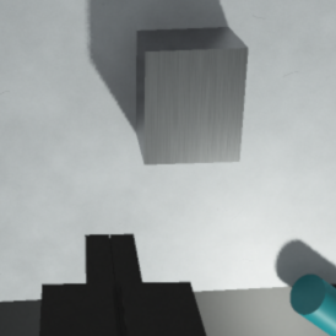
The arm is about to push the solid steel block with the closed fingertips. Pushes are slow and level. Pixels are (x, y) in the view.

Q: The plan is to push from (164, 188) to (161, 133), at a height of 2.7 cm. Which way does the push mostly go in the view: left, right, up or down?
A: up

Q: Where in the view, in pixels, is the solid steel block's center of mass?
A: (187, 94)

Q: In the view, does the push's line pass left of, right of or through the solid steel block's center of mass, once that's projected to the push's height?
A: Left of it

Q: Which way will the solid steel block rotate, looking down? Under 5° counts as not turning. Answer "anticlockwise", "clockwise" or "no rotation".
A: clockwise
